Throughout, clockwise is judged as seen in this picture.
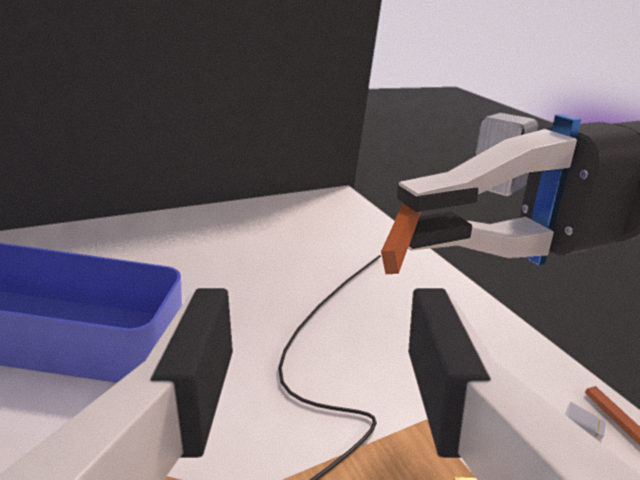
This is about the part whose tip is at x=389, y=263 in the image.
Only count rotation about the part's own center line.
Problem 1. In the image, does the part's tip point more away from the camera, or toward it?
Toward

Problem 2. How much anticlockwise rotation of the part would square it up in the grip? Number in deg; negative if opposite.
-15
